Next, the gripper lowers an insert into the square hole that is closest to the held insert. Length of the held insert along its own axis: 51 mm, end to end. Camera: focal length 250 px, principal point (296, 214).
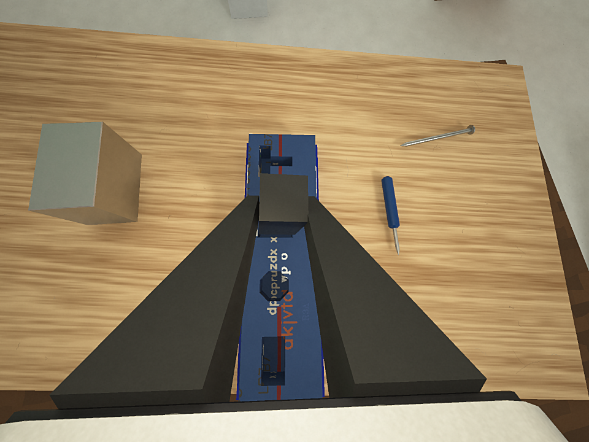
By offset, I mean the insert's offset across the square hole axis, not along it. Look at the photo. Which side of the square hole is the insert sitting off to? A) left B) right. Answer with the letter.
B

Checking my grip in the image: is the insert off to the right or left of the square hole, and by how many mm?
Right, 2.0 mm

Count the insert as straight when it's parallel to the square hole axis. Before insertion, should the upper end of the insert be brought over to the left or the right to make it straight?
left

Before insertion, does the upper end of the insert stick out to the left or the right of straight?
right

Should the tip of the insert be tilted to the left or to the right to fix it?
The tip should be tilted to the right.
